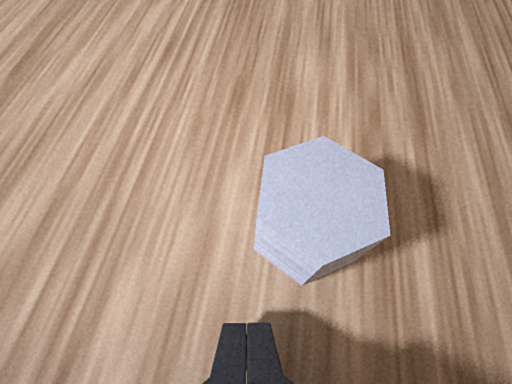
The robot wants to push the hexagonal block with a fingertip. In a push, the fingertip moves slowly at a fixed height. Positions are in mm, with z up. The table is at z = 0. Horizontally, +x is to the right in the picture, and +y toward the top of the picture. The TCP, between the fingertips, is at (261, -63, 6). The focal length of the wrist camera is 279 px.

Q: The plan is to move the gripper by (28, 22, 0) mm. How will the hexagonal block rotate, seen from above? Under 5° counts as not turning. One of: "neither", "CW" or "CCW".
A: CCW
